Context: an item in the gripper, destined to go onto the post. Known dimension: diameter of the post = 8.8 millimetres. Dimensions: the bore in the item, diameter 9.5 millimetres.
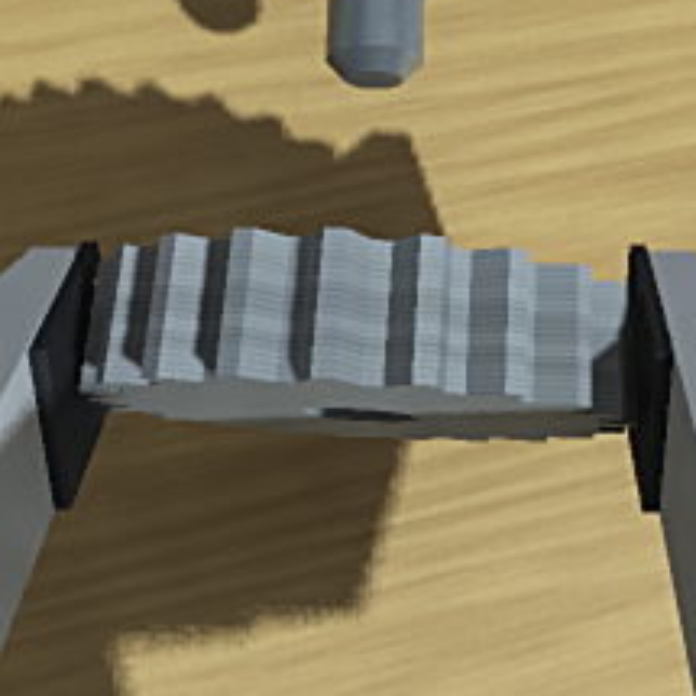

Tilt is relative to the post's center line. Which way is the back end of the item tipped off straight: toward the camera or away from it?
The back end is tipped toward the camera.

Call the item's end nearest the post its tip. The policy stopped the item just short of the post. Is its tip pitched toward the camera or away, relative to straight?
Its tip is pitched away from the camera.

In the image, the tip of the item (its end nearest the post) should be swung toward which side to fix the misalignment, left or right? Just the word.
left
